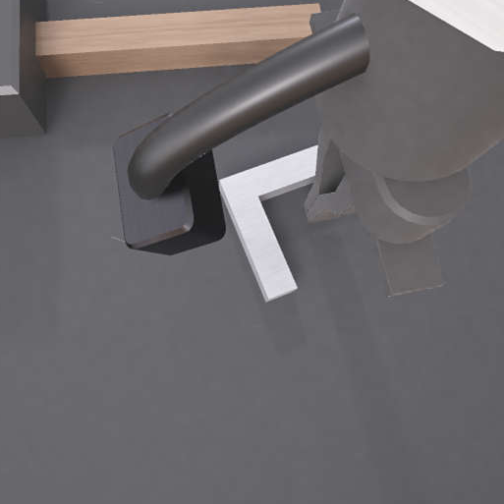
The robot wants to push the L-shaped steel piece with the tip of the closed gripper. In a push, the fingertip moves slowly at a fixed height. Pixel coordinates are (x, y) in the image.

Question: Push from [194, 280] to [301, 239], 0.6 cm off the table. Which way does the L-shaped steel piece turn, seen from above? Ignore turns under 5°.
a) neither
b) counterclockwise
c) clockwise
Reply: b
